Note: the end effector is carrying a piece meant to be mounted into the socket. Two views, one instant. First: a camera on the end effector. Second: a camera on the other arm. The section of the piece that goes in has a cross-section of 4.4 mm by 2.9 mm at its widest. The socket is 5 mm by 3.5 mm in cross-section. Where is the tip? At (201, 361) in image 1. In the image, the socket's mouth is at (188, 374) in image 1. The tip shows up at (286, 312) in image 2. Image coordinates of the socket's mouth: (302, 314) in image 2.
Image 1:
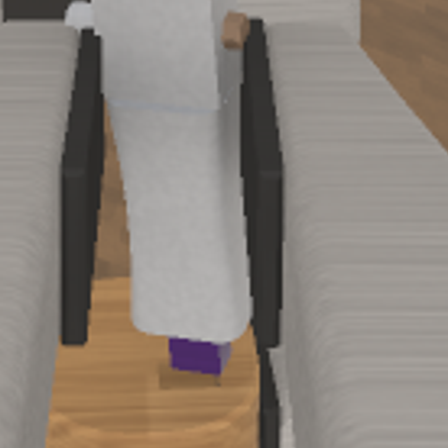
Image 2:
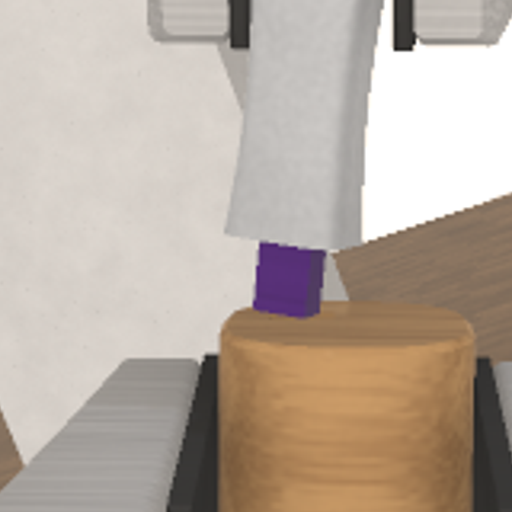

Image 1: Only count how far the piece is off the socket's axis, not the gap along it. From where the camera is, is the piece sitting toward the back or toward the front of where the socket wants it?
back
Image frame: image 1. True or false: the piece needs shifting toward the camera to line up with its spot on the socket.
True
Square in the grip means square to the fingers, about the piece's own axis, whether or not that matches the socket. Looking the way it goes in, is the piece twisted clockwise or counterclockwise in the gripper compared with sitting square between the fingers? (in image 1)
It's twisted clockwise in the gripper.
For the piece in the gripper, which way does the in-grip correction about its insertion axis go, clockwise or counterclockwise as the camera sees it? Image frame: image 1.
counterclockwise
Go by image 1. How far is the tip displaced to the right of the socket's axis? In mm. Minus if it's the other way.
+1.1
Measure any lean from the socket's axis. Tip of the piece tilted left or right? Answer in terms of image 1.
Right
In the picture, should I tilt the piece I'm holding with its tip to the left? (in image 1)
Yes
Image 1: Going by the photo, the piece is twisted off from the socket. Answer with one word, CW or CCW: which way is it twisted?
CW
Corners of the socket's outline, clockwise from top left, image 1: (156, 362), (216, 359), (220, 386), (159, 389)
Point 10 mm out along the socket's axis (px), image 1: (189, 278)
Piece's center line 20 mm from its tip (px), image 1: (181, 165)
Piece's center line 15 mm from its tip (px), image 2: (305, 118)
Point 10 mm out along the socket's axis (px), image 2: (303, 186)
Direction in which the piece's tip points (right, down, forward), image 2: [-0.10, 0.98, 0.18]
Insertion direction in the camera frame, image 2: [-0.01, 0.98, 0.18]
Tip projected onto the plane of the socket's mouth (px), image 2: (286, 317)
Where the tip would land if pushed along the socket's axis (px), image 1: (201, 365)
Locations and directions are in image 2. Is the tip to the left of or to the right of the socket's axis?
Left
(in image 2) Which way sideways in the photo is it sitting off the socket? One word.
left
